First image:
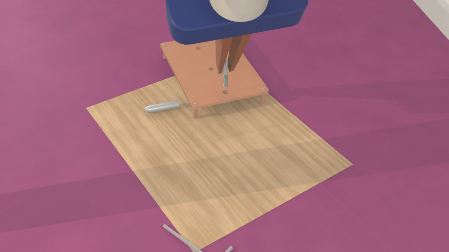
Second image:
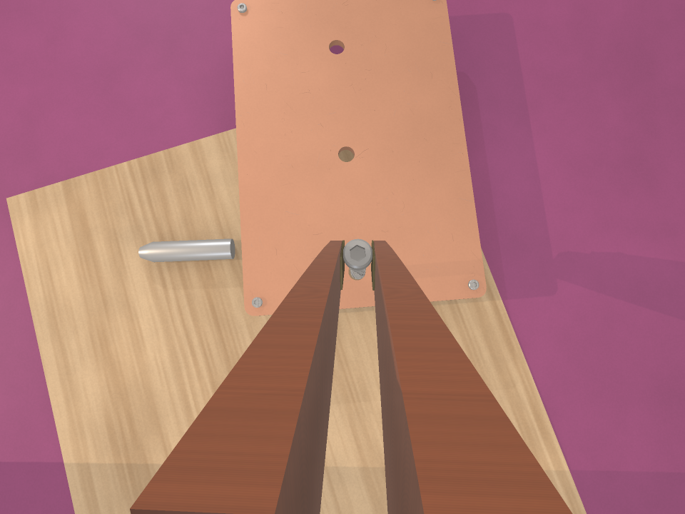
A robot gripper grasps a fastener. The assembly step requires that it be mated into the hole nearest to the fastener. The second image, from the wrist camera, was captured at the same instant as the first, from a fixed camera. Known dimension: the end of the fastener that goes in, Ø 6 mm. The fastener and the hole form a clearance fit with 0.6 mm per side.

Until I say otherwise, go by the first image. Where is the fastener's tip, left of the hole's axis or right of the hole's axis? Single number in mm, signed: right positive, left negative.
0

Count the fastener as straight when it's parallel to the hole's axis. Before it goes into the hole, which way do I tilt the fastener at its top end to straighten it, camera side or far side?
Camera side

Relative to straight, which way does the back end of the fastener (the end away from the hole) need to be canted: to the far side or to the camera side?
Camera side

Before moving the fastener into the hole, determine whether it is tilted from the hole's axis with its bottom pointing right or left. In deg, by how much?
5° right

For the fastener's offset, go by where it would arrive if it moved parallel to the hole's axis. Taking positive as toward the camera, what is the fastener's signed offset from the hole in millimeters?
+1 mm

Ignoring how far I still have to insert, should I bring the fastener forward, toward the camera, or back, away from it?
I should bring it back.
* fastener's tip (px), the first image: [225, 86]
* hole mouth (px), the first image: [225, 92]
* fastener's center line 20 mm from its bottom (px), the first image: [225, 72]
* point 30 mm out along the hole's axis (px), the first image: [226, 72]
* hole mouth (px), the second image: [357, 271]
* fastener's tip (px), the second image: [358, 272]
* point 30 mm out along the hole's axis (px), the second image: [362, 262]
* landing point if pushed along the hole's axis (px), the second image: [356, 274]
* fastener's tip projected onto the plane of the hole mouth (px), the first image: [225, 92]

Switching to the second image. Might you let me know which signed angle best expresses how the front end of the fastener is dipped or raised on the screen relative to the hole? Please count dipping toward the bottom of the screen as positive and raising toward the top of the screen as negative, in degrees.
+3°
